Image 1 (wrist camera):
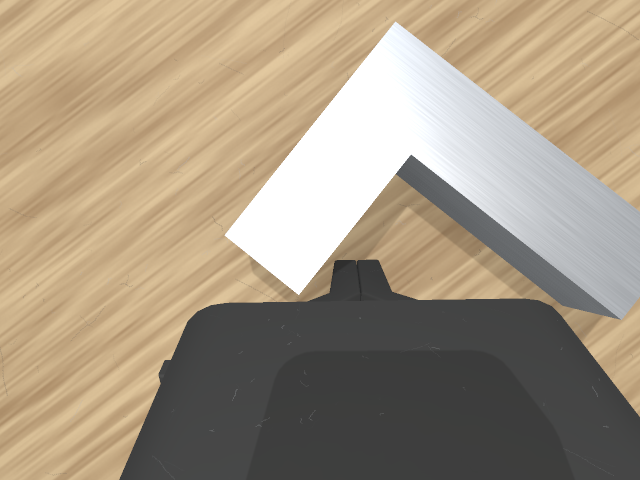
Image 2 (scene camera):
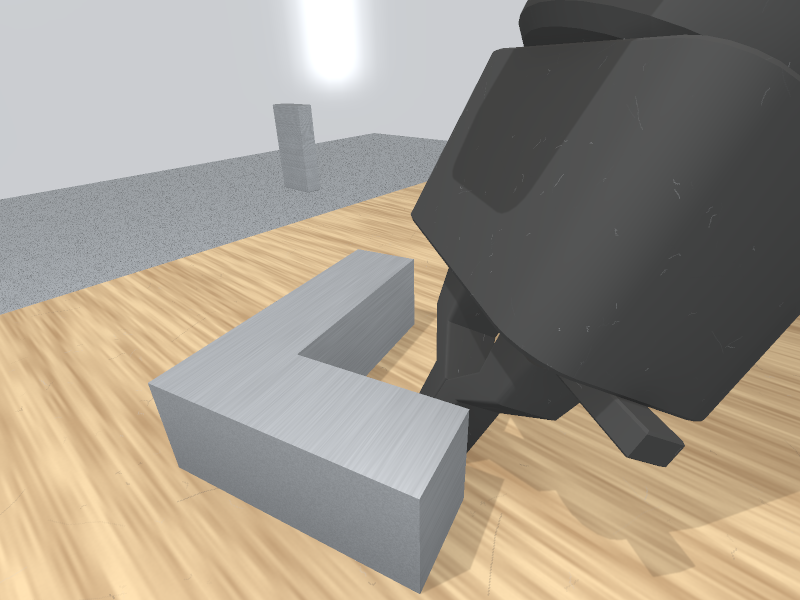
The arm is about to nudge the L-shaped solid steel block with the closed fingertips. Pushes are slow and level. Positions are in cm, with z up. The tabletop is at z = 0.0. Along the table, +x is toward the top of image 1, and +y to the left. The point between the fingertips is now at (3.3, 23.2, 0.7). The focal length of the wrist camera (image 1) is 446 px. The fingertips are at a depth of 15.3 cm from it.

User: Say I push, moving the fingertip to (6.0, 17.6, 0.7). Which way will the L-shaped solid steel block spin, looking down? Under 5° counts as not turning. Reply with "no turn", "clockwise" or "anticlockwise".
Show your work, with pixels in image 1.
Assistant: The push goes from (356, 279) to (518, 198).
In image 1, it goes mostly right.
The center of mass is at (430, 185). Projected to the push's height, it's at (424, 189).
The push's line passes below the center of mass.
Pushing right, below the center of mass, turns it counterclockwise.
Answer: anticlockwise
